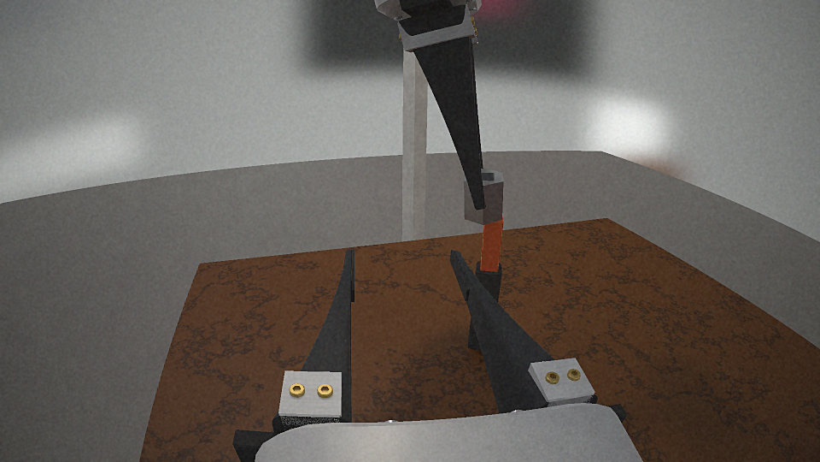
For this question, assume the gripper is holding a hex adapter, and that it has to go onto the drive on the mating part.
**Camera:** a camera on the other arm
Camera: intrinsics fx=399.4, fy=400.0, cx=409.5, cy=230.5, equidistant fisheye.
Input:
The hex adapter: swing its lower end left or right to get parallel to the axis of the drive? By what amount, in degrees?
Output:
3.3° left

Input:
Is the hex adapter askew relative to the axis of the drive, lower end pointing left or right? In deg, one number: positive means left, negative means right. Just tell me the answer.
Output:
-3.3

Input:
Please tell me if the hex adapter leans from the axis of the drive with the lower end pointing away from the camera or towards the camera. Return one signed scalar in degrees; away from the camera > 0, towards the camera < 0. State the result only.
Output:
+8.9

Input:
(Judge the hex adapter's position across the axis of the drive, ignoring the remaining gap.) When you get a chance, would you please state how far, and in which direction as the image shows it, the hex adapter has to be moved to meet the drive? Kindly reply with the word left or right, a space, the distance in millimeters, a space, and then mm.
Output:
right 7.3 mm

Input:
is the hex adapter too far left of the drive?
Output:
yes

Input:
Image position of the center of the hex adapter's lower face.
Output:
(483, 214)

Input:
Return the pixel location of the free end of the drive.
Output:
(493, 219)

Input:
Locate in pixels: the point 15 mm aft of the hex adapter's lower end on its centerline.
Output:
(483, 194)

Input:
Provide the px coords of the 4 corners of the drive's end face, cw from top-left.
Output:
(484, 215), (502, 216), (503, 223), (484, 221)

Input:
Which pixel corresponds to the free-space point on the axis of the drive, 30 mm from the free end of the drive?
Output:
(497, 176)

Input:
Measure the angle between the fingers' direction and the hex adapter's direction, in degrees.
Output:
14.3

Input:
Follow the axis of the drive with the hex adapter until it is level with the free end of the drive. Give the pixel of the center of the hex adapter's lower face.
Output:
(483, 218)

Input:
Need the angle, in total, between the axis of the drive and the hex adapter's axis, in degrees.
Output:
9.5
